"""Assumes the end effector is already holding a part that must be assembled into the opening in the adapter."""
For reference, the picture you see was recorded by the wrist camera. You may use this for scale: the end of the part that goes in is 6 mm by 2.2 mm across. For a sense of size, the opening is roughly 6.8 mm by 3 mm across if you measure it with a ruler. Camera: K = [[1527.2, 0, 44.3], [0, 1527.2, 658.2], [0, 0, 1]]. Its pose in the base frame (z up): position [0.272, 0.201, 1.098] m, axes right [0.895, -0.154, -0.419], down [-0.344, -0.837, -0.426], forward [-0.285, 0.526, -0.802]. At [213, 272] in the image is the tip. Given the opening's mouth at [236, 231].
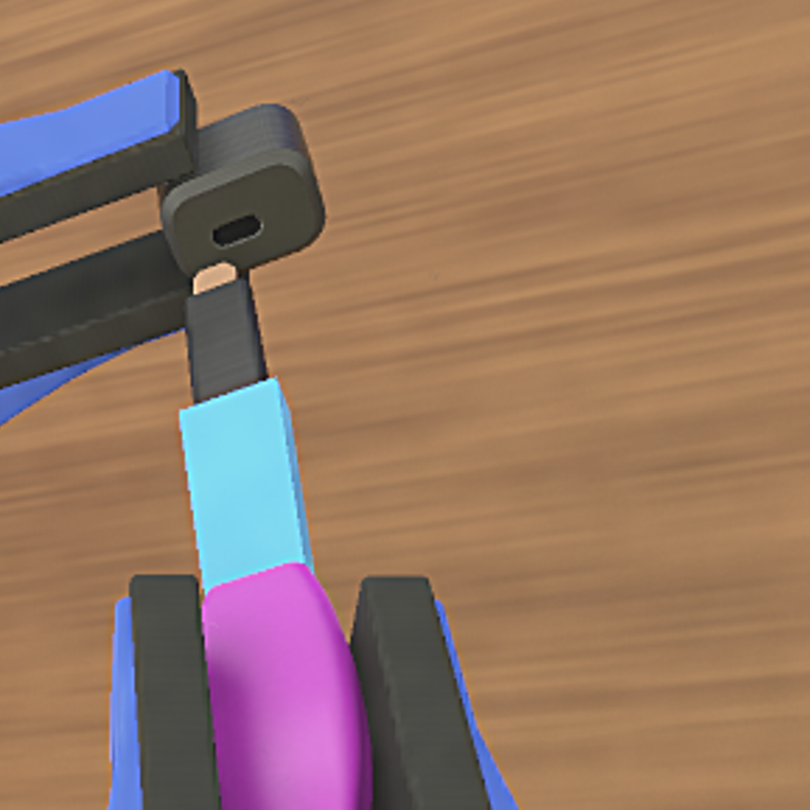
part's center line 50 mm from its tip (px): [247, 502]
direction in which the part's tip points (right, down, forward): [0.01, -0.68, 0.73]
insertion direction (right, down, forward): [0.01, -0.68, 0.74]
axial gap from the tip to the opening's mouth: 9.4 mm
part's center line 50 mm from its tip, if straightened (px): [246, 499]
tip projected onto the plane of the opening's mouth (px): [208, 238]
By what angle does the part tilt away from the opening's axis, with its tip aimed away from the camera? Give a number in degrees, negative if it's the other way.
-1
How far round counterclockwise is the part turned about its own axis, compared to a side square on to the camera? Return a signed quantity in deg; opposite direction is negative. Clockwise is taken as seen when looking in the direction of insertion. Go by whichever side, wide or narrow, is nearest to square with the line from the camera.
12
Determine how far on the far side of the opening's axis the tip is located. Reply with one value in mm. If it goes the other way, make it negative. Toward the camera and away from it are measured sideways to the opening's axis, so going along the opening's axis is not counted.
0.1
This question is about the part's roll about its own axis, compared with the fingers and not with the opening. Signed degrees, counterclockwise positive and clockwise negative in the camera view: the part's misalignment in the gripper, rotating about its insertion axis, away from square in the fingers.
24°
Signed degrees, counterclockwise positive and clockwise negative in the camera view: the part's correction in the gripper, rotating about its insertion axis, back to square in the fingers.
-24°
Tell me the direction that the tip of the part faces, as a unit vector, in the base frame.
[0.03, 0.95, -0.29]
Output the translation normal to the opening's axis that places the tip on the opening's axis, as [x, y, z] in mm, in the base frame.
[3.8, -0.4, -0.7]
